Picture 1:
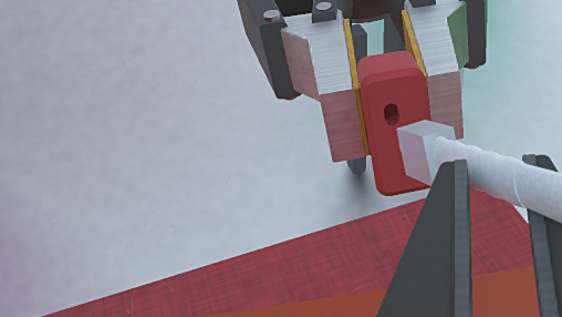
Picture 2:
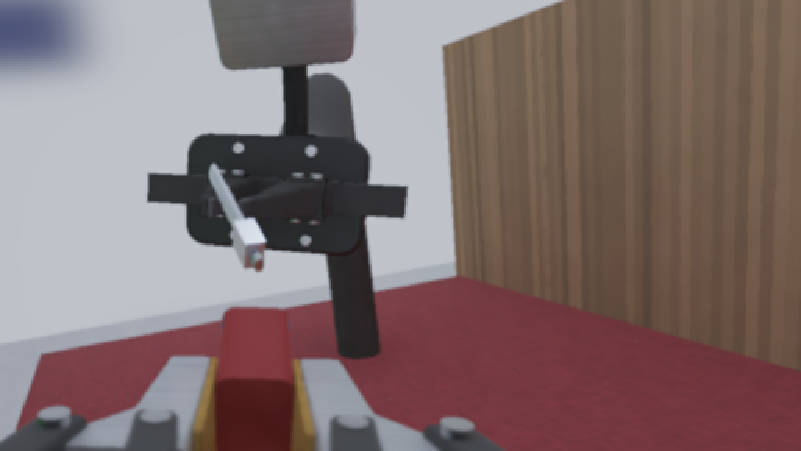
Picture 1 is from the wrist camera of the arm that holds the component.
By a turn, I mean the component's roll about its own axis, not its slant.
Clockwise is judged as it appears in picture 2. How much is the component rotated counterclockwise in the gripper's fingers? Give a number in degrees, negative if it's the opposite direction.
-8
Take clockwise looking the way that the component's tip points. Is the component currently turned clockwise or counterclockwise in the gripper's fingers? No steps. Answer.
Counterclockwise
